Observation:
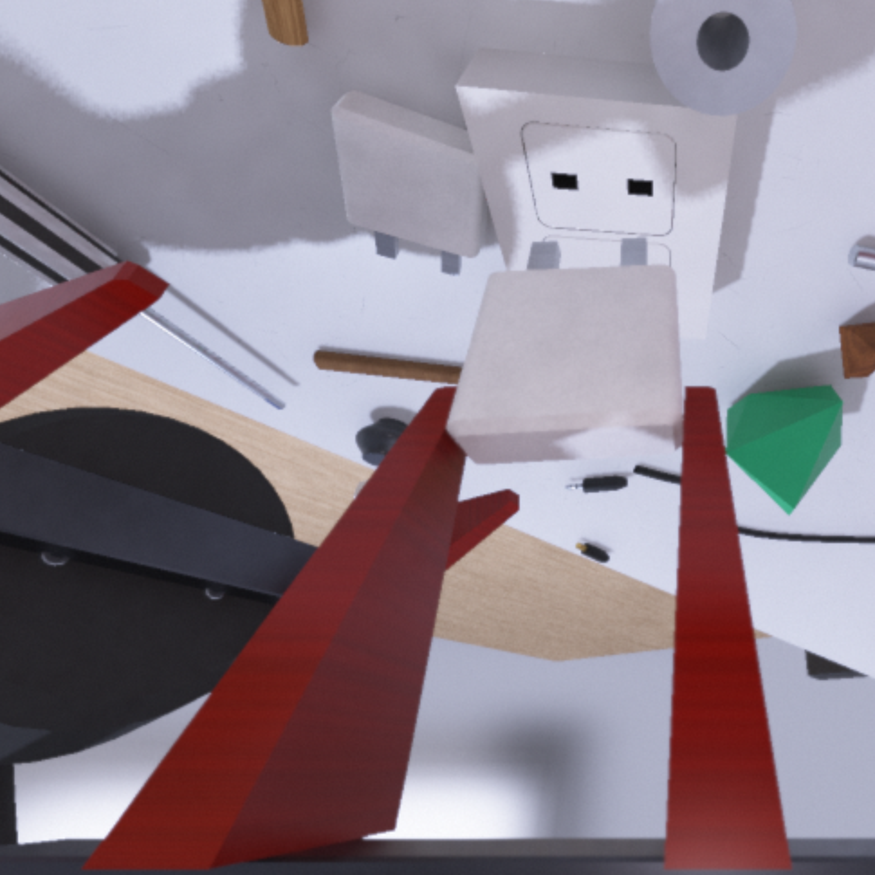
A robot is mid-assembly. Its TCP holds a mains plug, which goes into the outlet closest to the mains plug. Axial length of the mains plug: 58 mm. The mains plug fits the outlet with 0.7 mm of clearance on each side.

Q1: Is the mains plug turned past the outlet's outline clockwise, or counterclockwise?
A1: counterclockwise
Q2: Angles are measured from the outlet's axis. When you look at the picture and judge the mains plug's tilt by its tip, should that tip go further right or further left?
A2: The tip should go further right.
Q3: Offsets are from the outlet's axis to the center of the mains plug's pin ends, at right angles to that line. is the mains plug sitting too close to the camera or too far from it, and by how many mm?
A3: too close to the camera, 4.0 mm
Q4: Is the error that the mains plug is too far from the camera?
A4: No
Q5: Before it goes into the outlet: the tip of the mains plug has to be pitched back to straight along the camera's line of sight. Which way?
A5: Toward the lens
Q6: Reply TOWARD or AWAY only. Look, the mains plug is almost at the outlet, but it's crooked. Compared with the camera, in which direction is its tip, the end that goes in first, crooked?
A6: AWAY
